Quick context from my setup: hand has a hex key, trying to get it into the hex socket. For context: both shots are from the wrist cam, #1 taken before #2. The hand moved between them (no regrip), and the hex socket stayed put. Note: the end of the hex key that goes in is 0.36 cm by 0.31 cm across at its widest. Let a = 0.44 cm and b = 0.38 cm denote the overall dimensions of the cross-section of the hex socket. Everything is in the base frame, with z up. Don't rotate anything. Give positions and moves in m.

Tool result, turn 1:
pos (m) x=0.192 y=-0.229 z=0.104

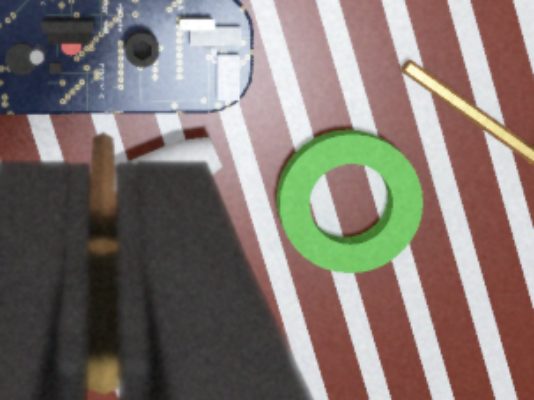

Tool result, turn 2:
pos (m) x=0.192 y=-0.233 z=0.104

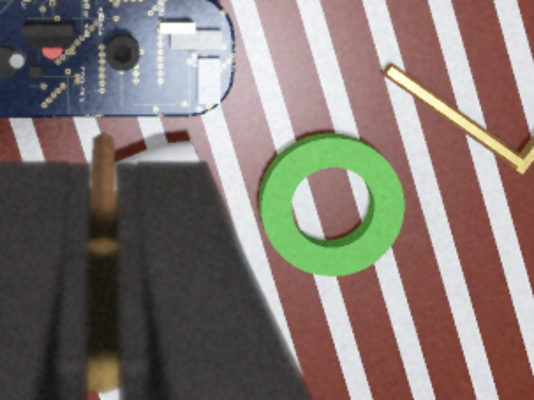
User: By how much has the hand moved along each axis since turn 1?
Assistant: x=0.000 y=-0.004 z=0.000
